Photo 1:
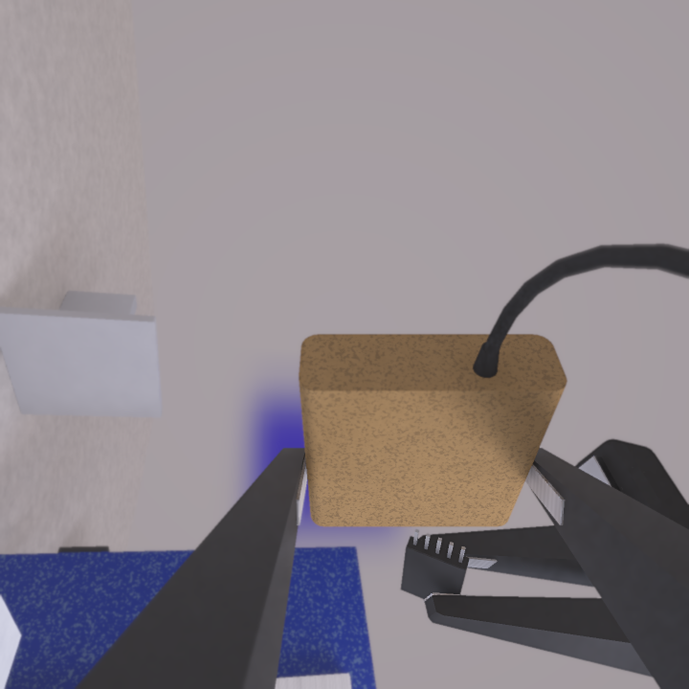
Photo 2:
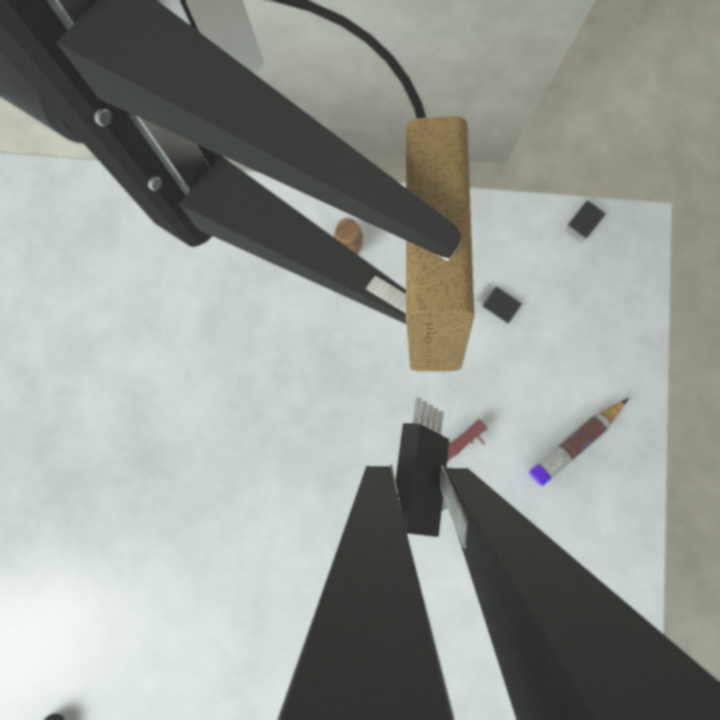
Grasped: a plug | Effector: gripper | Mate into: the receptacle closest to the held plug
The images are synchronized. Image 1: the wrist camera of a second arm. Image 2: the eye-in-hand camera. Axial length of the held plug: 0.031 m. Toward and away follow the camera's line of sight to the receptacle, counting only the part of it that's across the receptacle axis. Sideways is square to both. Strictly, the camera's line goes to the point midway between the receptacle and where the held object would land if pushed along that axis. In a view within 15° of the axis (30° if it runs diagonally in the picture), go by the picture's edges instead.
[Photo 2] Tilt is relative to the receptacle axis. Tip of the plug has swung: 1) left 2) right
2
